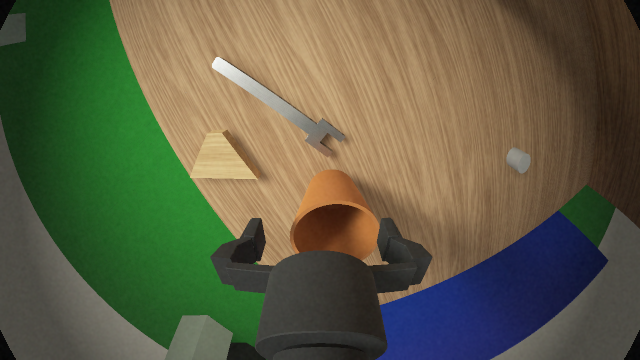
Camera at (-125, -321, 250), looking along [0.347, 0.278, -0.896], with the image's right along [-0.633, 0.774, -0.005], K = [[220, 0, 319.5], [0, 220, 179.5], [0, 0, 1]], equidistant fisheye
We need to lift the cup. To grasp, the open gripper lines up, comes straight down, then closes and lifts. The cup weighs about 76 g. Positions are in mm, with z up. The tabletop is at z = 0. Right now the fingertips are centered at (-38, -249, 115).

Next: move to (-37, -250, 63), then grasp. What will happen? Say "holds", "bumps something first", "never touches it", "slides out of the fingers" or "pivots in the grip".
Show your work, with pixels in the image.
Open fingertips: (274, 197) and (366, 197)
Their height above the table: 63 mm
Way in: a finger hits the cup at (378, 226).
Answer: bumps something first

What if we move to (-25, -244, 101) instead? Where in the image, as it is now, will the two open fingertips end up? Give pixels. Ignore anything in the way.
(264, 231) and (368, 231)

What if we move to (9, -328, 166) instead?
(138, 246) and (246, 264)
